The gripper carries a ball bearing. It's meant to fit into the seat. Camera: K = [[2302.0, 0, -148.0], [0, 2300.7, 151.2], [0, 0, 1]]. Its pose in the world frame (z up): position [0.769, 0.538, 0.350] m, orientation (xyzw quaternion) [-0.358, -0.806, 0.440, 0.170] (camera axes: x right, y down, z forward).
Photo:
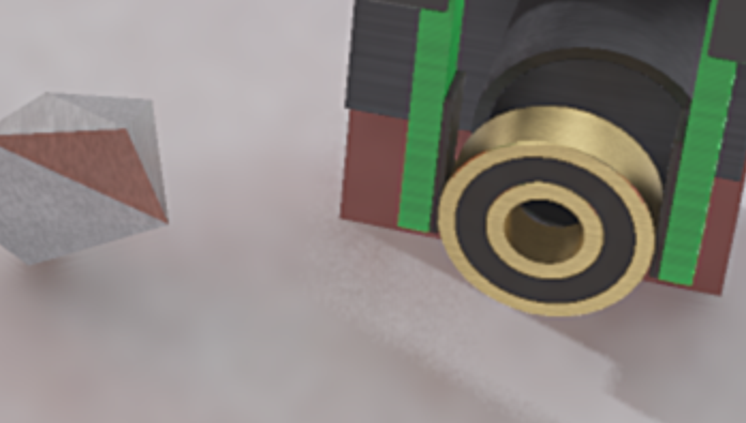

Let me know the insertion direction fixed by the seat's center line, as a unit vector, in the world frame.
[-0.94, -0.34, 0.00]

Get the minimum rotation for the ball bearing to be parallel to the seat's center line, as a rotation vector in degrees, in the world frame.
[0, 0, 0]

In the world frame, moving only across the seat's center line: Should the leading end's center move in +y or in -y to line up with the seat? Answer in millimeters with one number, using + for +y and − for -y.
3.4

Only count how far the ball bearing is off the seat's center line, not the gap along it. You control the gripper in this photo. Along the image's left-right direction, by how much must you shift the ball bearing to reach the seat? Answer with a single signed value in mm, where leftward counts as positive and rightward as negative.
-3.6 mm

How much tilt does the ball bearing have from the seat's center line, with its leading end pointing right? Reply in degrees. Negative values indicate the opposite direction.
0

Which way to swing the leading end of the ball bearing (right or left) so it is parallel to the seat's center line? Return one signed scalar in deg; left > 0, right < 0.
0

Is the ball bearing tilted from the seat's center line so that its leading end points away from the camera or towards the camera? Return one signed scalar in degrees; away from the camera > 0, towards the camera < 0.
0
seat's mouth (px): [589, 148]
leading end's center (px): [555, 194]
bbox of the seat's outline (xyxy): [486, 61, 696, 232]
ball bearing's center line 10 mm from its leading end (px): [547, 221]
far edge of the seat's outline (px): [563, 227]
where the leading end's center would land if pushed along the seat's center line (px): [571, 145]
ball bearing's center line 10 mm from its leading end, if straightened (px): [547, 221]
